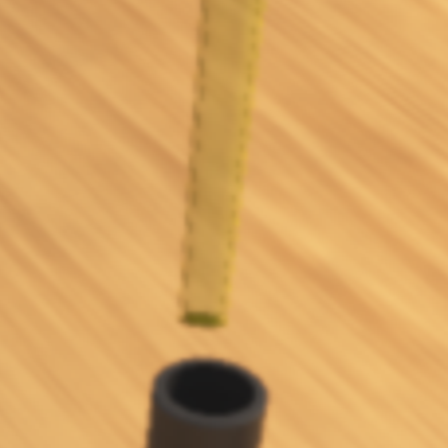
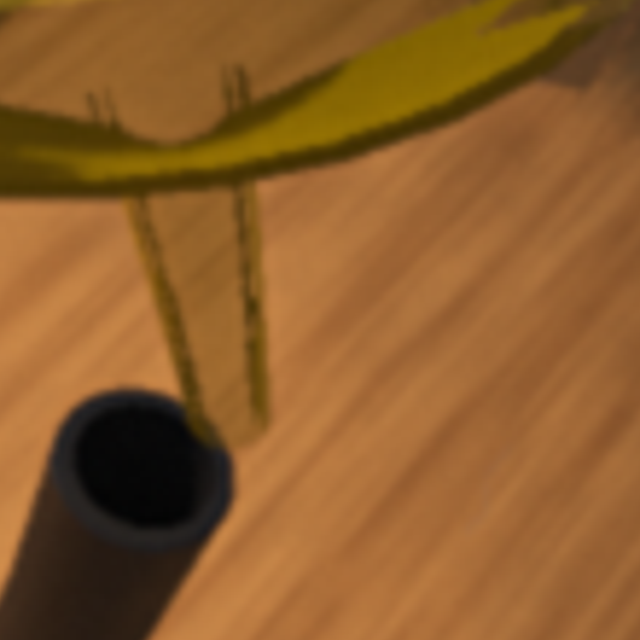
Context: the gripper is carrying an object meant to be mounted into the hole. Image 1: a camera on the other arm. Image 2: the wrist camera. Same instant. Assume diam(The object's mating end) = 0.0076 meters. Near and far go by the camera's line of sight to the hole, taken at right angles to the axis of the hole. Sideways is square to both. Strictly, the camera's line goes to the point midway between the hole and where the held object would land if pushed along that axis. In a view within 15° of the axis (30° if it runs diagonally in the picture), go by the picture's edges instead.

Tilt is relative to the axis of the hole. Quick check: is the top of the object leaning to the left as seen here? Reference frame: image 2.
Yes.
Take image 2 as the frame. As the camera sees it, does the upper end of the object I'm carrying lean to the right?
No
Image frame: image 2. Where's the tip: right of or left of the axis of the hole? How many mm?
3.8 mm right
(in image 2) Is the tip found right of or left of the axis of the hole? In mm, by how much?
3.8 mm right
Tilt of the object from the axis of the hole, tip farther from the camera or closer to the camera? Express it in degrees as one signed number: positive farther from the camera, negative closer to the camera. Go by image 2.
14
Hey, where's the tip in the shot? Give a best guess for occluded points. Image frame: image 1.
(202, 322)
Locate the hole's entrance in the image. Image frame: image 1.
(210, 389)
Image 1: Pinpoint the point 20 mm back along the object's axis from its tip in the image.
(217, 159)
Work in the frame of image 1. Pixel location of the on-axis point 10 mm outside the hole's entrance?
(219, 324)
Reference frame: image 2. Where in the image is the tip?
(229, 412)
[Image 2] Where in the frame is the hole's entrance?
(145, 465)
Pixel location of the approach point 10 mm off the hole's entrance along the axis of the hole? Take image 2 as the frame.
(173, 406)
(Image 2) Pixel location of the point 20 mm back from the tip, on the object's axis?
(208, 293)
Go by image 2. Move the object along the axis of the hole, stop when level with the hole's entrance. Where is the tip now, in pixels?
(190, 482)
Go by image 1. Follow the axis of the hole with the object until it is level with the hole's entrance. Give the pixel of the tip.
(192, 401)
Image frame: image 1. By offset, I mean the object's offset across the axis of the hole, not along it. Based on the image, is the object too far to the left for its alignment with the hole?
Yes
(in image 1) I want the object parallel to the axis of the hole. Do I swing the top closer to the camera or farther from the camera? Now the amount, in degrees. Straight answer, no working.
20 degrees closer
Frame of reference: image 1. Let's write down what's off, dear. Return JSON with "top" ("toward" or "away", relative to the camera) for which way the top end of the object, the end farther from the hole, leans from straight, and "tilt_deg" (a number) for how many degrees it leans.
{"top": "away", "tilt_deg": 20}
